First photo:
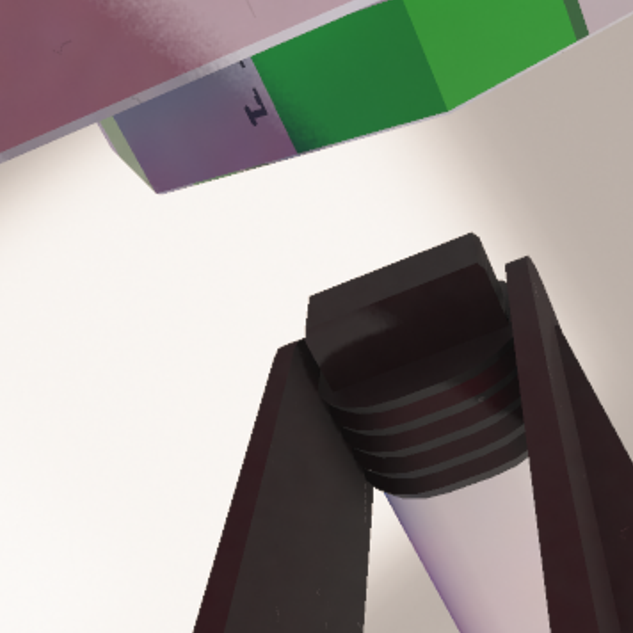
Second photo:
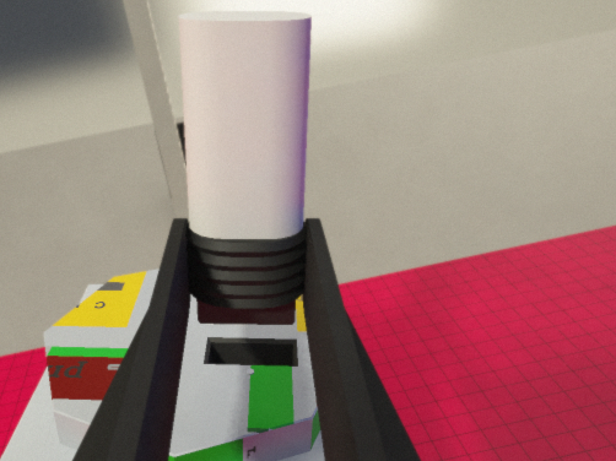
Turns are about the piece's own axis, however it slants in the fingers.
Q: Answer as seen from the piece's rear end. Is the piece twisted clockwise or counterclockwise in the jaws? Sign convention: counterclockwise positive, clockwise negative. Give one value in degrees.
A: -2

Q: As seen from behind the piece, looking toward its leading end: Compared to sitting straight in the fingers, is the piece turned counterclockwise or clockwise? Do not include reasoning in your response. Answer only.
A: Clockwise

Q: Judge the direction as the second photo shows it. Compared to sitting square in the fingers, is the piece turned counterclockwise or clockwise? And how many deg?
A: Clockwise, 2 degrees
